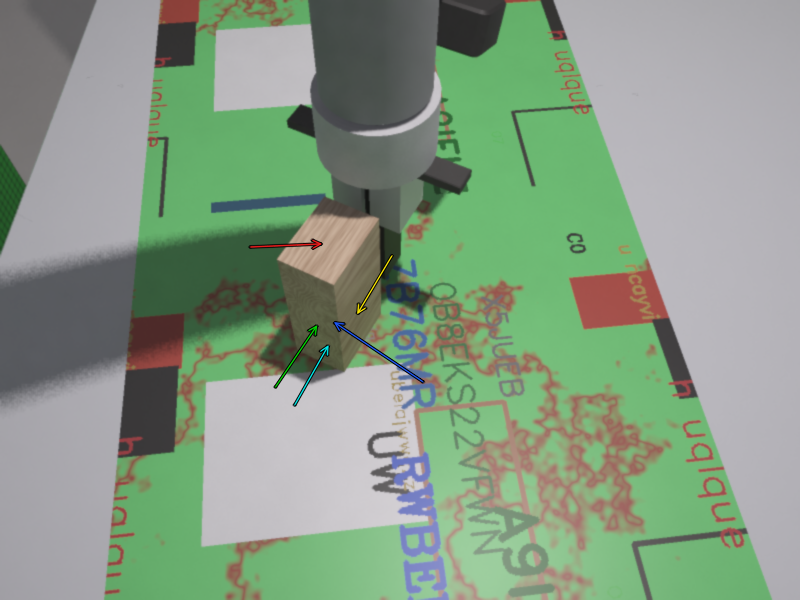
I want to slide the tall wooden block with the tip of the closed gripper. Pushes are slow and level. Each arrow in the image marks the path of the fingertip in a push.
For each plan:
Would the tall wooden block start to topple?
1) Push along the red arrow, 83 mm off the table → Yes.
